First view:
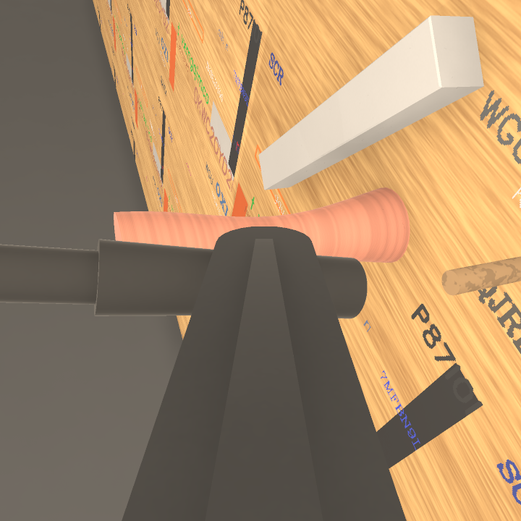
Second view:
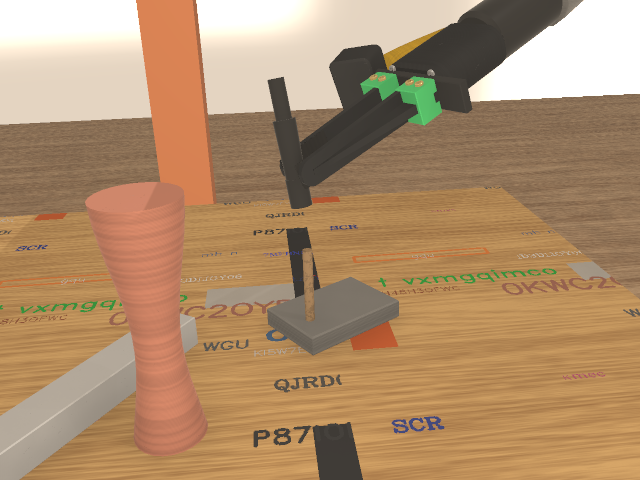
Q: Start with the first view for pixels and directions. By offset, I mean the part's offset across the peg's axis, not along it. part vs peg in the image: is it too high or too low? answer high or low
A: high

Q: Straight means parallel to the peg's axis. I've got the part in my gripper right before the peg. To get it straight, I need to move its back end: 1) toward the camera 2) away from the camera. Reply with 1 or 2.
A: 2

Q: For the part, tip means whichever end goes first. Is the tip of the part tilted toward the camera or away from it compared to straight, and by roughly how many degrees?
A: Away from the camera, 3°

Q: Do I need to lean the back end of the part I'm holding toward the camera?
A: No.

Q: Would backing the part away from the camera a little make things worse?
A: No

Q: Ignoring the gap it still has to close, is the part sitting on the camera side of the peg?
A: Yes

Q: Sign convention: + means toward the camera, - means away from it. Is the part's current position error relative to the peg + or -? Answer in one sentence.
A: The error is +.

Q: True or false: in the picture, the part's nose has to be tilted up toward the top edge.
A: True
